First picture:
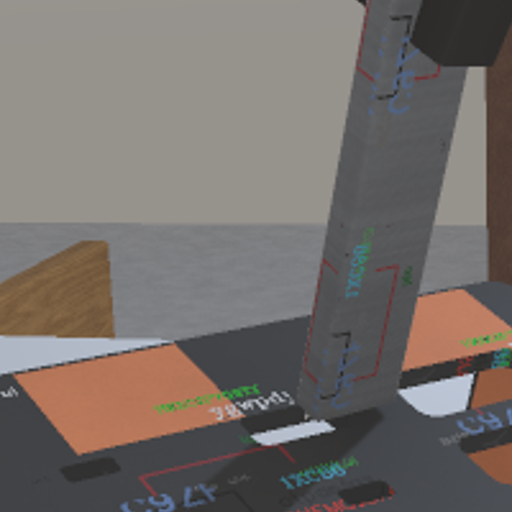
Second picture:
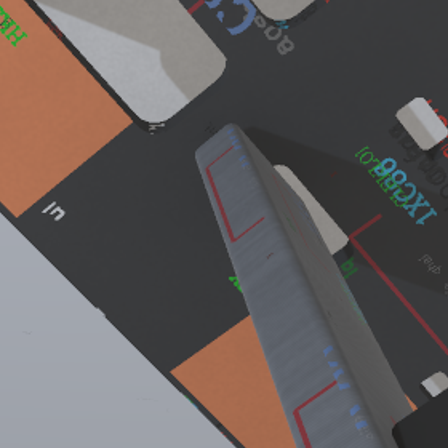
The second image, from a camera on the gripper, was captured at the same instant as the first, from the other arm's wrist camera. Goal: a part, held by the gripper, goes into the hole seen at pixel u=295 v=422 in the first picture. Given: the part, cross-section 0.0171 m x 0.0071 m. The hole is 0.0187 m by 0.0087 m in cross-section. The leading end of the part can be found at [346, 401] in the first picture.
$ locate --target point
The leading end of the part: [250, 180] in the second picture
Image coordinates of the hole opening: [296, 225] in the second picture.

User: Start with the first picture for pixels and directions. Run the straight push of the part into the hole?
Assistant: No. Swing the part's rear end 4 degrees further from the camera, pivoting on its tip. Move the part 7.8 mm to the left and 6.8 mm nearer to the camera. Then guide it straight in.
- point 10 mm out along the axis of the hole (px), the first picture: [304, 372]
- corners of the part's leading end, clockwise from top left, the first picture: [293, 400], [375, 379], [398, 402], [315, 424]
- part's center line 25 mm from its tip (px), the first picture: [370, 279]
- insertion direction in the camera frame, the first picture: [-0.15, 0.84, 0.52]
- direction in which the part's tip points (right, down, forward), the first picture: [-0.14, 0.80, 0.58]
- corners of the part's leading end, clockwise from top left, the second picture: [190, 153], [232, 118], [307, 206], [267, 237]
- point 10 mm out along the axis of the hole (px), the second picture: [306, 257]
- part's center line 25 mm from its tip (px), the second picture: [286, 262]
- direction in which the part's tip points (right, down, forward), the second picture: [-0.04, -0.50, 0.86]
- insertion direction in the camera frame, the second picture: [0.02, -0.51, 0.86]
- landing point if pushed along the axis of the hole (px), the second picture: [249, 175]
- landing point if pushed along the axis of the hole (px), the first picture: [344, 409]

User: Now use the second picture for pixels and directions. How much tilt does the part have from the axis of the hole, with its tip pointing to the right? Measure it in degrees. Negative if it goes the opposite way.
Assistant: -4

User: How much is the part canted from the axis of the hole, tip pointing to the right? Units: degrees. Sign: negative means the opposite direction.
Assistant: -4
